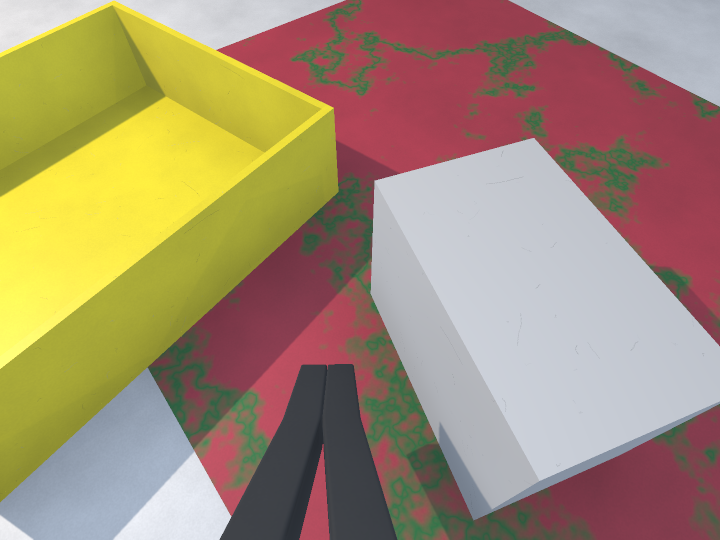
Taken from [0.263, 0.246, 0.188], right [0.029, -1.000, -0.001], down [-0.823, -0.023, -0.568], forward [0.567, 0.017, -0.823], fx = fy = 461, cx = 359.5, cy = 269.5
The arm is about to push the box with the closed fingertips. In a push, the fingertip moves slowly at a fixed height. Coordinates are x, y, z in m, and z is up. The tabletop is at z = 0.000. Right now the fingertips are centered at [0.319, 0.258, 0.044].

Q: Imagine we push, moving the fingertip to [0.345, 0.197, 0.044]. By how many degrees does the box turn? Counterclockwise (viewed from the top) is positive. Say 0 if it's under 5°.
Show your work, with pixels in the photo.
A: The push goes from [327, 378] to [506, 315].
In the photo, it goes mostly right.
The center of mass is at [504, 325]. Projected to the push's height, it's at [509, 317].
The push's line passes through the center of mass.
Pushing right, through the center of mass, slides it with almost no turn.
Answer: 0
